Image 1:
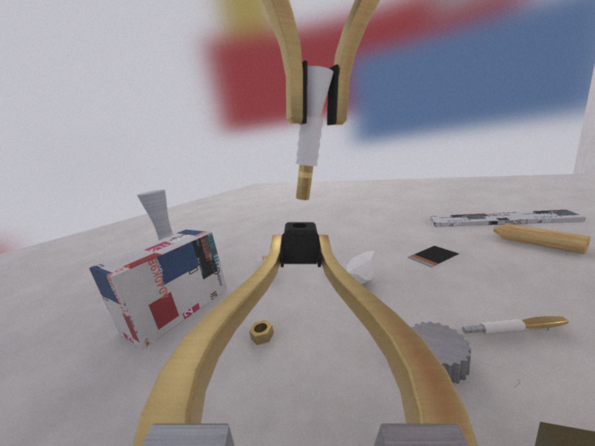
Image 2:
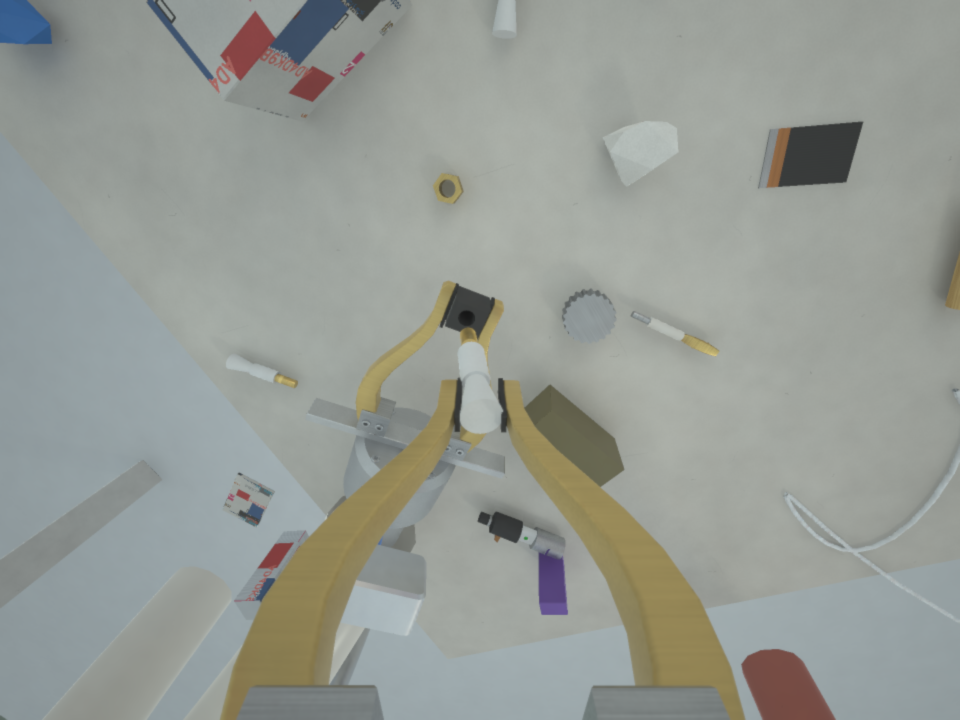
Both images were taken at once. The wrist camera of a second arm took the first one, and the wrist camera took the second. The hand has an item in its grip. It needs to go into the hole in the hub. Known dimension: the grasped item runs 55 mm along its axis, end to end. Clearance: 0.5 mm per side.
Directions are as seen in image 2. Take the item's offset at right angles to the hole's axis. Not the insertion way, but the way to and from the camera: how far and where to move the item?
2 mm closer to the camera

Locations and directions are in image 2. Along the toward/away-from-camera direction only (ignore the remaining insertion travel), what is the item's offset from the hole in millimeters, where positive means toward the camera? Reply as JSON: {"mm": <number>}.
{"mm": -2}

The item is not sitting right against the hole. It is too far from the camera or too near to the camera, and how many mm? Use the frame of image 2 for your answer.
Too far from the camera, by 2 mm.

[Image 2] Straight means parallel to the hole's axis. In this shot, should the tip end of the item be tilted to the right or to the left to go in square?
It should be tilted to the right.

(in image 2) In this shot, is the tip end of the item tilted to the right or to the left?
It's tilted to the left.

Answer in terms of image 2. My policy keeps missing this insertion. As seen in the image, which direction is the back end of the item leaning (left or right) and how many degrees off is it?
Right, 6 degrees

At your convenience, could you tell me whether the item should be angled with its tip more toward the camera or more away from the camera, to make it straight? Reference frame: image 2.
Away

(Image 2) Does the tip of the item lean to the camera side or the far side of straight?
It leans to the camera side, by 2°.

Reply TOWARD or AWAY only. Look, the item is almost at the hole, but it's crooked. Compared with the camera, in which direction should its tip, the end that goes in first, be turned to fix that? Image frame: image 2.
AWAY

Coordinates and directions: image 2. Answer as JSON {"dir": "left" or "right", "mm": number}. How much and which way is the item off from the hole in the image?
{"dir": "right", "mm": 1}

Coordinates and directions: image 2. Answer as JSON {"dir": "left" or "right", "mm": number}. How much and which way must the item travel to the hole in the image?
{"dir": "left", "mm": 1}

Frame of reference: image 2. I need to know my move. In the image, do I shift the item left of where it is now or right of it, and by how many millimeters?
Left of it, 1 mm
